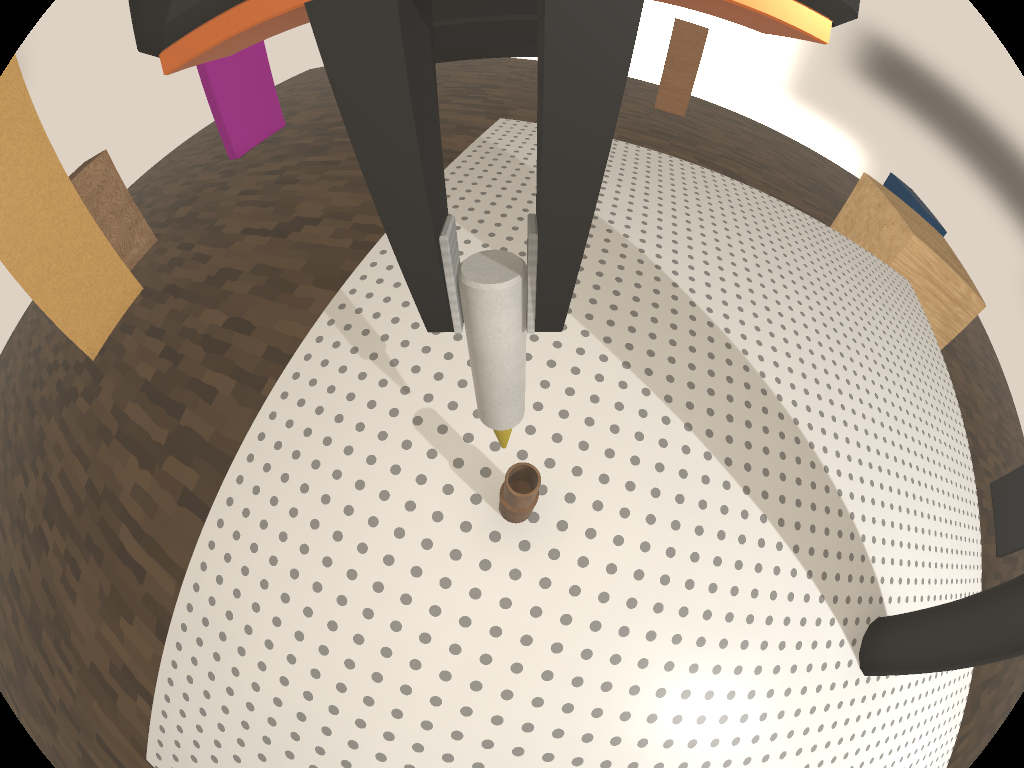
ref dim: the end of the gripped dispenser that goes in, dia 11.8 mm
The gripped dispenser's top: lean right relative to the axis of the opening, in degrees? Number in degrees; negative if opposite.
-4
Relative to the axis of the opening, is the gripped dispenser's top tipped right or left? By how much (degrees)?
left, 4 degrees
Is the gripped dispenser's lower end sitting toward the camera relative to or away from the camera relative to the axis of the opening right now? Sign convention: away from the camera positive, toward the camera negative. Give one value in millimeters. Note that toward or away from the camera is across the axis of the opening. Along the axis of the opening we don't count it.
12.7
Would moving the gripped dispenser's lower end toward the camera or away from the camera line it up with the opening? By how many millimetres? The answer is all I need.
toward, 12.7 mm
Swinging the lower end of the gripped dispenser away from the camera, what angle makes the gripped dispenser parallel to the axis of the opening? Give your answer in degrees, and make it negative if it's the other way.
7
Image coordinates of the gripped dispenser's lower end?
(503, 446)
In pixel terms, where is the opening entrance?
(523, 479)
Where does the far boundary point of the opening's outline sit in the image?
(525, 464)
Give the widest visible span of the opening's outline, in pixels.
31 px
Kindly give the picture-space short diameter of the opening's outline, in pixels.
29 px
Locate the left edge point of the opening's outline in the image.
(507, 477)
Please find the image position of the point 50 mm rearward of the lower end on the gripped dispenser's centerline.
(498, 373)
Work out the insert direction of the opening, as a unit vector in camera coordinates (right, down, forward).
[-0.04, 0.50, 0.87]
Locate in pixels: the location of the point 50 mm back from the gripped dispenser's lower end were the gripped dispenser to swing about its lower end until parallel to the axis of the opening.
(507, 391)
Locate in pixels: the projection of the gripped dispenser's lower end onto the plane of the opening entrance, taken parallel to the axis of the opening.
(503, 448)
